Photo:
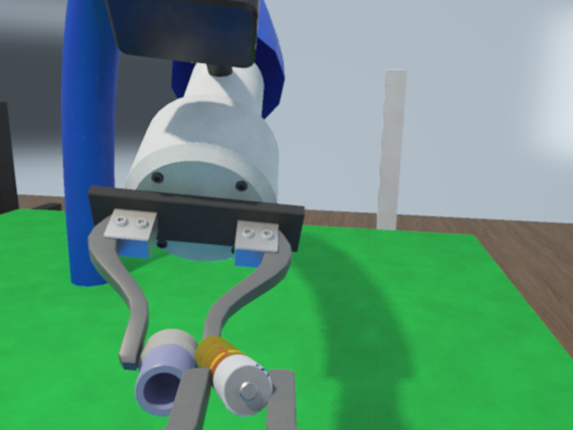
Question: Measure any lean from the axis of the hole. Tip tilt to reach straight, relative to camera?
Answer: 17° toward the camera.

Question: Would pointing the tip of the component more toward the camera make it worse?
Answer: No

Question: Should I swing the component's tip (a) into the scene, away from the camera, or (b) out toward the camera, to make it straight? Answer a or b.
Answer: b

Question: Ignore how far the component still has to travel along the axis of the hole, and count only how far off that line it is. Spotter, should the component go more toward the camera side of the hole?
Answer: No

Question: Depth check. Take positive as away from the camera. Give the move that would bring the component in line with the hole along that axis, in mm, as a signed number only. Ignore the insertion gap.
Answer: +13.6

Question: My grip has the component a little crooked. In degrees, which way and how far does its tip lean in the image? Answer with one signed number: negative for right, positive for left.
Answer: 8°

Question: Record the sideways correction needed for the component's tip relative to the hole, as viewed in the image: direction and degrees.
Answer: Right, 8°

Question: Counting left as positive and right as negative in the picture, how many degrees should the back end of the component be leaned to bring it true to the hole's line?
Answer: 8°

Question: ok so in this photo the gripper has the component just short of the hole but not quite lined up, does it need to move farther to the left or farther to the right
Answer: farther to the left
